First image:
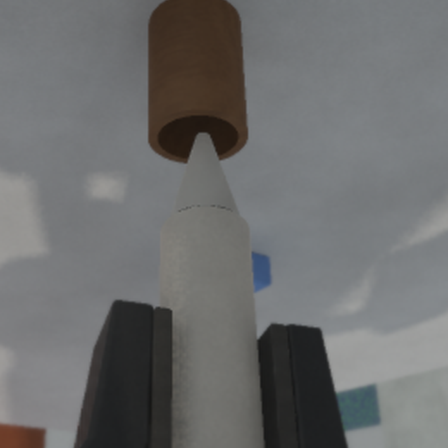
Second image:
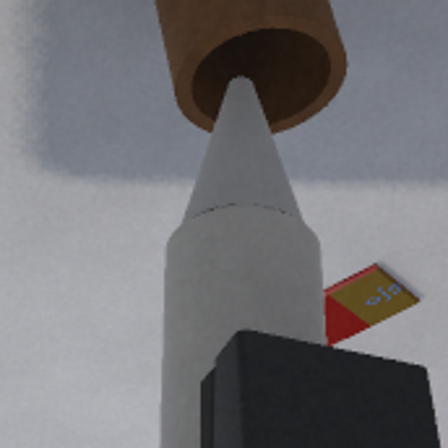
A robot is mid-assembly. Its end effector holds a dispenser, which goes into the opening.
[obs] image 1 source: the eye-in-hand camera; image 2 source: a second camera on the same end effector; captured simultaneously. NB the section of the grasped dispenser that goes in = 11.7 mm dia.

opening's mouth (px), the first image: (198, 138)
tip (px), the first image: (203, 137)
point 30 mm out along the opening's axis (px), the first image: (202, 304)
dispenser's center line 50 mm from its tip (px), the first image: (209, 427)
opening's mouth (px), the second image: (261, 79)
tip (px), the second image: (240, 85)
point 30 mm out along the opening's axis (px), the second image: (331, 340)
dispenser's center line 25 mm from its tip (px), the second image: (243, 304)
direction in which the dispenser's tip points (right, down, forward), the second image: [-0.01, -0.81, 0.58]
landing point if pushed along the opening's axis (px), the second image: (238, 75)
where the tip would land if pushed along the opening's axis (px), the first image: (202, 130)
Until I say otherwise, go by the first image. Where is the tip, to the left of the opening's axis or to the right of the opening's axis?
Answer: right
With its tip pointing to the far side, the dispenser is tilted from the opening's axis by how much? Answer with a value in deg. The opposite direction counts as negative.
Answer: 10
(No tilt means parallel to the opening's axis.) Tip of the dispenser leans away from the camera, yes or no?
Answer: Yes
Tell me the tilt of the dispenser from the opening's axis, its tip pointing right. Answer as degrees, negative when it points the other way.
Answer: 0
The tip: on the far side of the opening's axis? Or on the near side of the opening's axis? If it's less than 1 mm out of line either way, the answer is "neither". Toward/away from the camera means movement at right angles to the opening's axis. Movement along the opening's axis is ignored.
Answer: near side
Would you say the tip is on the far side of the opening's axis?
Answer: no
